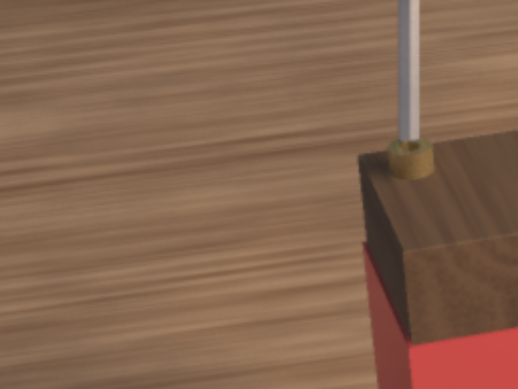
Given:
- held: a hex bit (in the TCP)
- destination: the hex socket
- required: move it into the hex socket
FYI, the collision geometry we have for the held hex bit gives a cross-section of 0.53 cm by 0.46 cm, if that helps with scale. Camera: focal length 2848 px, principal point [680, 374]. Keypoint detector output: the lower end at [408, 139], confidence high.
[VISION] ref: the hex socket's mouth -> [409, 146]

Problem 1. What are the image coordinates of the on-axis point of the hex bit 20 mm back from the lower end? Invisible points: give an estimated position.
[408, 56]

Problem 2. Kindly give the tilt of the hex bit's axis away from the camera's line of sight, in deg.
78

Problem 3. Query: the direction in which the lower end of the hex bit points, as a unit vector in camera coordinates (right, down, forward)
[-0.03, 0.96, 0.29]

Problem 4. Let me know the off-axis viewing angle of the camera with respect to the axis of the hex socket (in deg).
66

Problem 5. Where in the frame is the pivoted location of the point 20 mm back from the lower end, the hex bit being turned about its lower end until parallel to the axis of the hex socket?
[401, 62]

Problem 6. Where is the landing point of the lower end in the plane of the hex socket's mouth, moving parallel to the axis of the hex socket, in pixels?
[409, 146]

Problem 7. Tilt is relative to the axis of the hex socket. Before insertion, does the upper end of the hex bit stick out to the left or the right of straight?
right

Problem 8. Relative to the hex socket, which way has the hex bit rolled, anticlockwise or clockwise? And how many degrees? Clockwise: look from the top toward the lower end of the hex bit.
Hard to tell from this view: somewhere between 16 degrees clockwise and 27 degrees anticlockwise. A closer look or another angle would help.

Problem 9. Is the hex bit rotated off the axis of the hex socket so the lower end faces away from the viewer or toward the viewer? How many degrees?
12 degrees toward

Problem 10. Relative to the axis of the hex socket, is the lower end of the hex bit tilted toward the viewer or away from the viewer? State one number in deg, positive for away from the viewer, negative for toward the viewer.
-12
